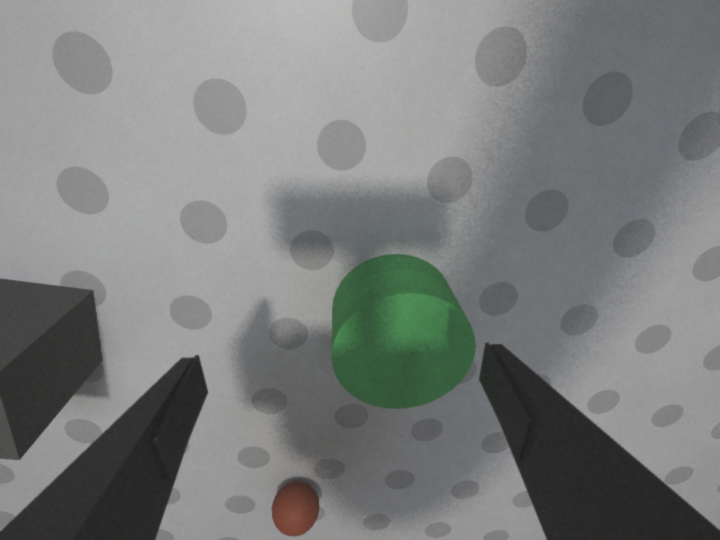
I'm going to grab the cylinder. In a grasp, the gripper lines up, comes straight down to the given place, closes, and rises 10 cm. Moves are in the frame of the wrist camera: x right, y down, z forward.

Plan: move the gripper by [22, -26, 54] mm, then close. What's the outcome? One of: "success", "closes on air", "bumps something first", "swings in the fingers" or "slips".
slips

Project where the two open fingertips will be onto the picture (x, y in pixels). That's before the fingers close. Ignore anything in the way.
[312, 274] and [493, 268]
